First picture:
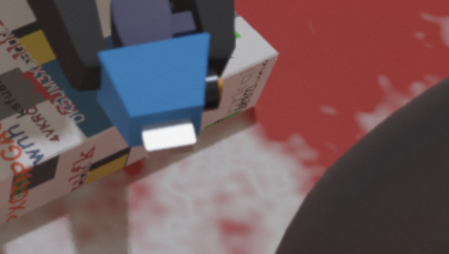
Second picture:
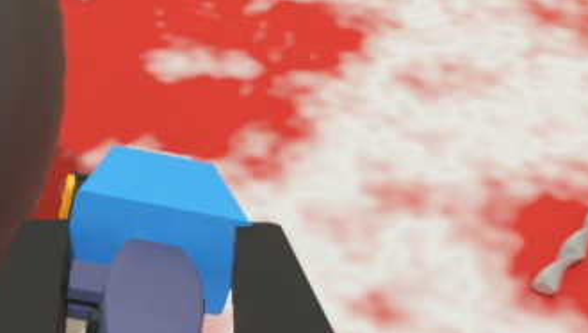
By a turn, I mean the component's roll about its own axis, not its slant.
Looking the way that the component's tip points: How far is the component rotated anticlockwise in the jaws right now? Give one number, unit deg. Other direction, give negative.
-11

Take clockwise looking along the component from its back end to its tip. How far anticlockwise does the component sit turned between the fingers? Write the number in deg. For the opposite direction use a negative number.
-11
